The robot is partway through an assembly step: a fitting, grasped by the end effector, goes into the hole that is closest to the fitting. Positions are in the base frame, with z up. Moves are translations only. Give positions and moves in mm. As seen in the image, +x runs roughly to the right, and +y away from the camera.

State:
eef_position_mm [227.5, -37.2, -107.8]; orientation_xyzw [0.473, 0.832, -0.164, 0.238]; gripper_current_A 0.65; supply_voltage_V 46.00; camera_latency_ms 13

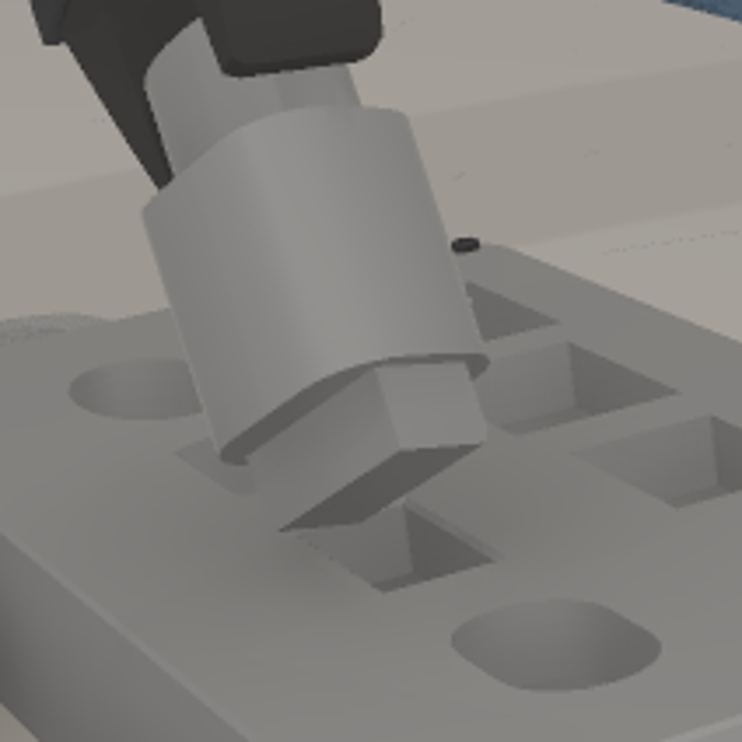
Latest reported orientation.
[0.473, 0.832, -0.164, 0.238]
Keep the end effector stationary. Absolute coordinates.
[227.5, -37.2, -107.8]
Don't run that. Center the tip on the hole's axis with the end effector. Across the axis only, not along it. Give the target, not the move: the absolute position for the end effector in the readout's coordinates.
[227.2, -31.9, -107.8]
